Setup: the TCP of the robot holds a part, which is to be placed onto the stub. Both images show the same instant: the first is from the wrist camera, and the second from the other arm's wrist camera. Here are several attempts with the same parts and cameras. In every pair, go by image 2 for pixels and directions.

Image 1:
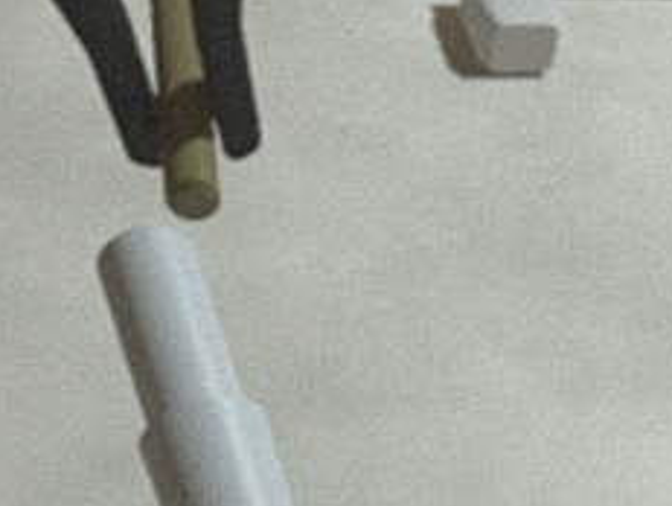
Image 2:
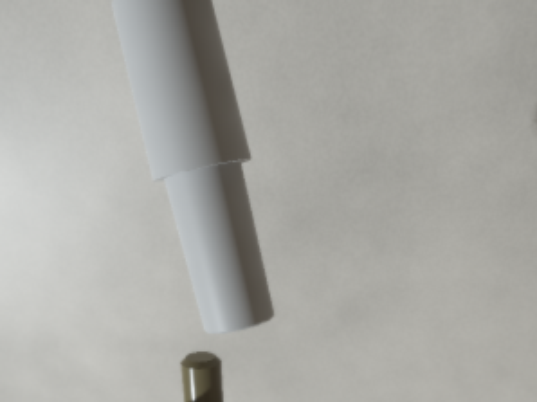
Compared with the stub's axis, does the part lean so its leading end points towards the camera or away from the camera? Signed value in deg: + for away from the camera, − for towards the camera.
-6.6

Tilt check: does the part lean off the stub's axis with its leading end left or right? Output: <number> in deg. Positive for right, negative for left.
11.2

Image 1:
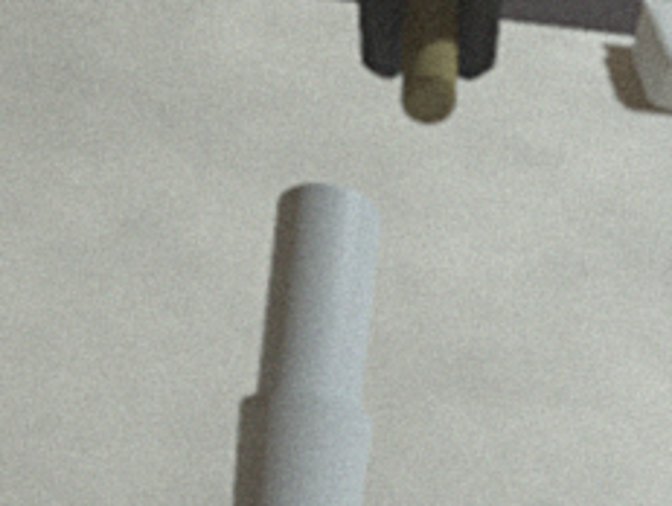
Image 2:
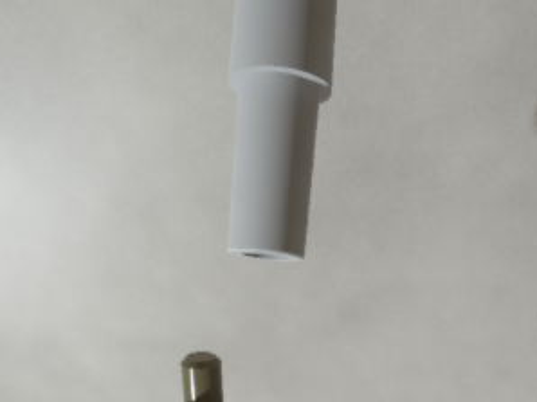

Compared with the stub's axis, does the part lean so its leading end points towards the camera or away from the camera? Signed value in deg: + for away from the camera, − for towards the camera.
-16.2

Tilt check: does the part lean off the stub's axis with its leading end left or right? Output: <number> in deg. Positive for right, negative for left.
-6.9

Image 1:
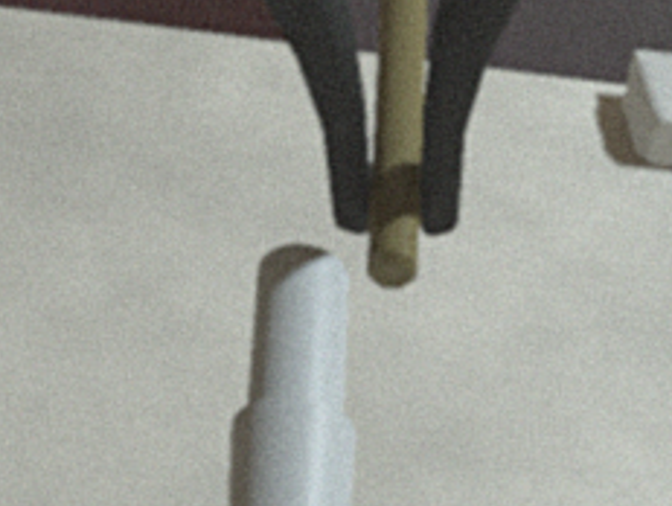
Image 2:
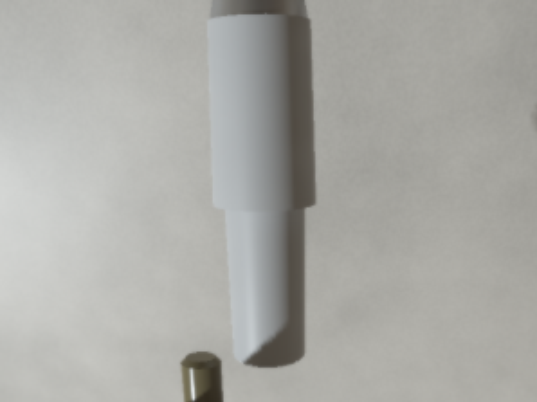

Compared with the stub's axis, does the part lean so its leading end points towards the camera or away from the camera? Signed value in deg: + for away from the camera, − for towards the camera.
1.1

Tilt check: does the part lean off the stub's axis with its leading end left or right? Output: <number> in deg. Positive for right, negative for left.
0.9
